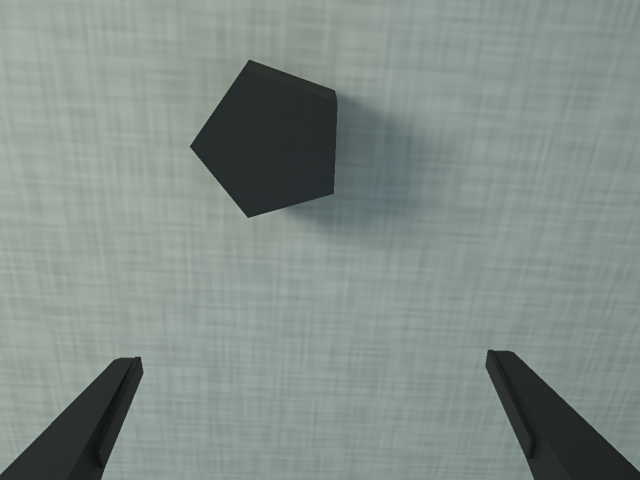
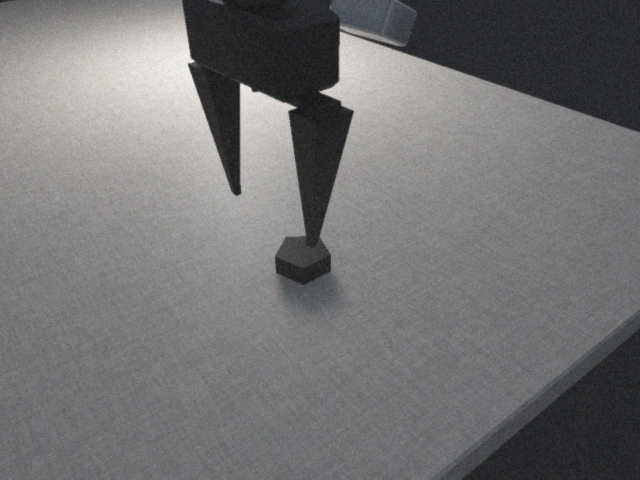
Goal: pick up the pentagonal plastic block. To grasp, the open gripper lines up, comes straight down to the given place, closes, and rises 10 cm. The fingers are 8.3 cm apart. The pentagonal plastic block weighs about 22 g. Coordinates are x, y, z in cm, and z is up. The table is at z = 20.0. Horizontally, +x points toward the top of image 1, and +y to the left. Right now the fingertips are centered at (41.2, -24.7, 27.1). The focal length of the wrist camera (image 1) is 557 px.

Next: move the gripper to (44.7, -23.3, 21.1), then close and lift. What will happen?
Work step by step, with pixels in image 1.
Open fingertips: (135, 151) and (402, 148)
Their height above the table: 1.1 cm
Way in: clear.
The fingers overlap it by 0.6 cm from their tips.
Width at the pads: 4.2 cm
Once gripped, the pads press on it about 20° from head-on.
Weight: about 22 g
Center of mass: (272, 140), 0.3 cm horizontally from the middle of where it's gripped
The pads can hold that.
Answer: It's held firmly, and lifts cleanly.

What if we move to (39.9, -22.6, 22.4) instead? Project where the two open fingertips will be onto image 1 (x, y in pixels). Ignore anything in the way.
(124, 305) and (377, 300)

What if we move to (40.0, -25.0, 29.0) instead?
(141, 462) and (517, 454)

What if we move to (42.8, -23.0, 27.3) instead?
(57, 312) and (425, 306)

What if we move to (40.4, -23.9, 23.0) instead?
(157, 299) and (421, 294)

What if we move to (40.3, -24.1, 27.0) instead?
(127, 388) and (457, 381)

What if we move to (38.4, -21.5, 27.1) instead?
(35, 450) and (352, 443)

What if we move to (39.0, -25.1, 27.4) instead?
(169, 438) and (494, 431)
